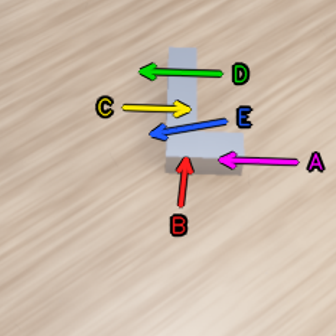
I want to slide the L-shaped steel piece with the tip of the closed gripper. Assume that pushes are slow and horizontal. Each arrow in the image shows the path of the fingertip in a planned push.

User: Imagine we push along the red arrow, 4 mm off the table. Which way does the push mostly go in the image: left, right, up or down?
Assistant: up

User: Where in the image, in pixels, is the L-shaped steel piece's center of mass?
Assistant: (190, 119)

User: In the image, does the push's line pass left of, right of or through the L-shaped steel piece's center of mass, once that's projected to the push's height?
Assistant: Through it

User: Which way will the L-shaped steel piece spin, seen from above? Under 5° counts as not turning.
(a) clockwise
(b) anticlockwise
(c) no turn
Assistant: c
